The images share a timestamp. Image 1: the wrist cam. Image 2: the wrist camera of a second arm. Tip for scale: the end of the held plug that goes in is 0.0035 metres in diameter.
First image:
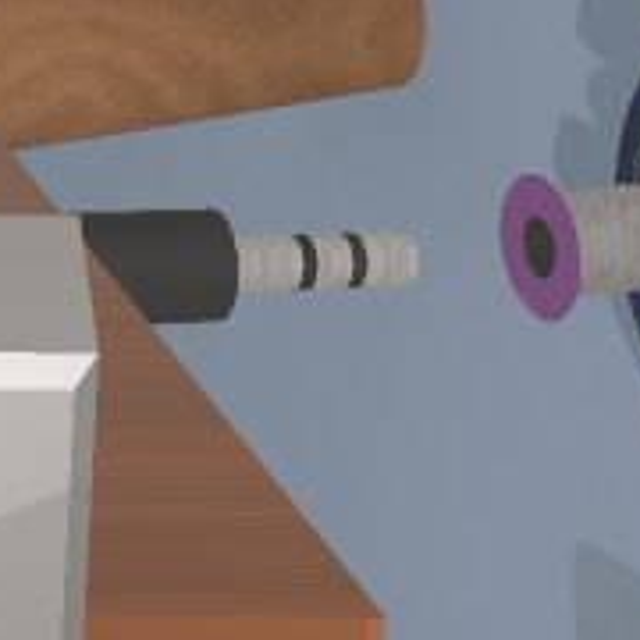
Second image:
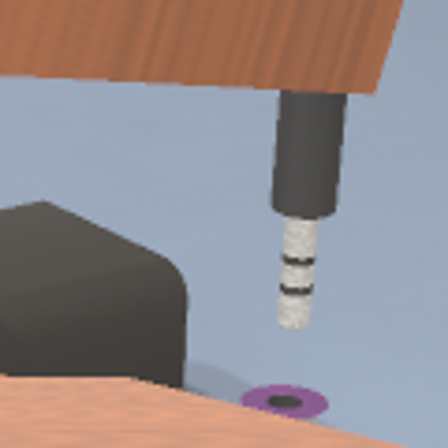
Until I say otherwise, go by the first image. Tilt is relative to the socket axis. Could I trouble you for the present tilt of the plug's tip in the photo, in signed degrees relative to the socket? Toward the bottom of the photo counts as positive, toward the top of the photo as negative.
+3.6°
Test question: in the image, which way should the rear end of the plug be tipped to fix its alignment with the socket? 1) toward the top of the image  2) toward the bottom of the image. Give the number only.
2
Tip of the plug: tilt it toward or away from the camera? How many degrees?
Toward, 2.1°
